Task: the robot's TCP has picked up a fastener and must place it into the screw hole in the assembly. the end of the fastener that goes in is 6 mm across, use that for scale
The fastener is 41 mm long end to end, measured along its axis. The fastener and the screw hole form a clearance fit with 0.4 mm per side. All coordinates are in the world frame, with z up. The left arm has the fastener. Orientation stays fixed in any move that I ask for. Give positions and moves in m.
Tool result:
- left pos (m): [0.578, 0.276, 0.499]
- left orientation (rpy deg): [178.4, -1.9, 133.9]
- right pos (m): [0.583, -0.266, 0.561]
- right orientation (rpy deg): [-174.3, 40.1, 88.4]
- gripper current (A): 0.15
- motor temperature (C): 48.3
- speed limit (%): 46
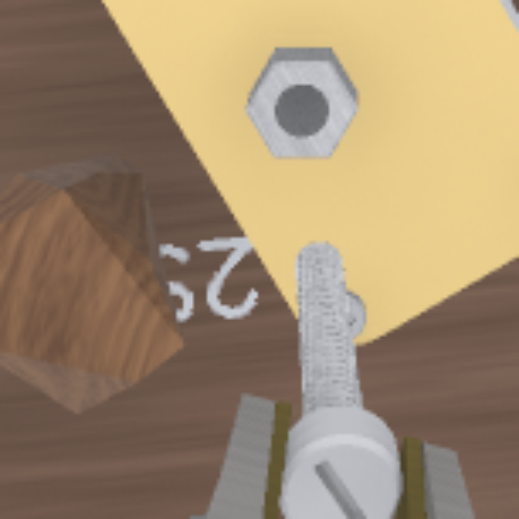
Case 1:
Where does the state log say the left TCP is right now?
[0.578, 0.276, 0.499]
